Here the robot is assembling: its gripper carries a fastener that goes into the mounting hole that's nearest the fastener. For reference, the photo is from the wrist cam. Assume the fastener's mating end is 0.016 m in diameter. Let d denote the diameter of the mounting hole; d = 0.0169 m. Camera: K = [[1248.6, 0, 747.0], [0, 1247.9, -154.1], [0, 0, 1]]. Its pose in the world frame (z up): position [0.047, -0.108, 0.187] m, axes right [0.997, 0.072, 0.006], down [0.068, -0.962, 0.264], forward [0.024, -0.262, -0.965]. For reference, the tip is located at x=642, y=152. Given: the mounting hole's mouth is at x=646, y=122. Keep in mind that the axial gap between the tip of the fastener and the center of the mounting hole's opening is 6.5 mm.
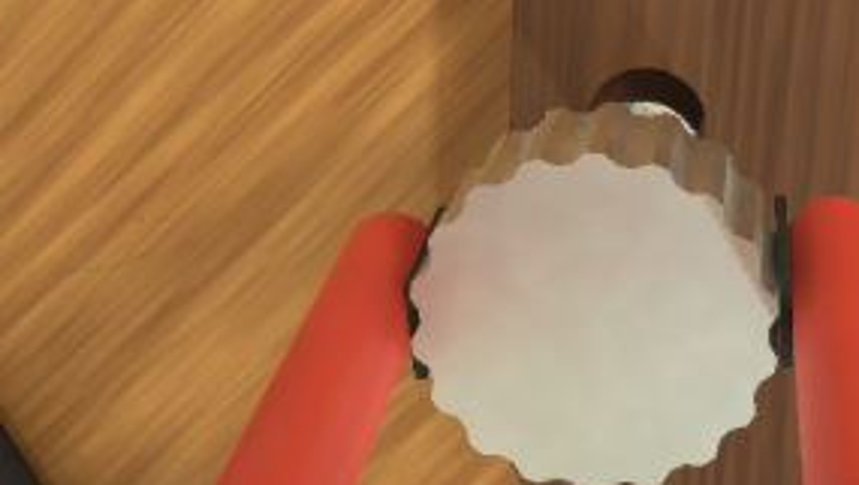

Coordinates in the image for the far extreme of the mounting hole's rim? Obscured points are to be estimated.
x=638, y=175
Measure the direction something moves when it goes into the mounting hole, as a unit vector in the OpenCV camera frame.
[-0.01, -0.26, 0.96]
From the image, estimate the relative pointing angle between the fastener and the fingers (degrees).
5.4°
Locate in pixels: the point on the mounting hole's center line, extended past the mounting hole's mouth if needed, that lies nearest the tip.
x=642, y=145
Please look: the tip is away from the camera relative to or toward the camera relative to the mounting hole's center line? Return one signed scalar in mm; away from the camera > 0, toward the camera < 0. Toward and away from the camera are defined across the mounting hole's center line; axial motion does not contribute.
1
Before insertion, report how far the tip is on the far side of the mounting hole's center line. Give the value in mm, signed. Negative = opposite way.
1
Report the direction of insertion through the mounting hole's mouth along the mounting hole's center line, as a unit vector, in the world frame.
[0.00, 0.00, -1.00]
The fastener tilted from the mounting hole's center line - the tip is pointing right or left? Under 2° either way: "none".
Right
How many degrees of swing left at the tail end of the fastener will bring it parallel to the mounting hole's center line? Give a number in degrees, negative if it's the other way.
-3.1
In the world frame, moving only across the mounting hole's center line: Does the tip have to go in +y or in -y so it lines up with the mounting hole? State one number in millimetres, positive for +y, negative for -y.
1
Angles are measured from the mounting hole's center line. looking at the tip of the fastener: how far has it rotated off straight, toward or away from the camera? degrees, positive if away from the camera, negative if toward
+4.4°
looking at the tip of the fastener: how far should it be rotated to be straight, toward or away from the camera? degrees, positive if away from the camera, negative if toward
-4.4°
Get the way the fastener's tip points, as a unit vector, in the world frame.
[0.05, -0.08, -1.00]
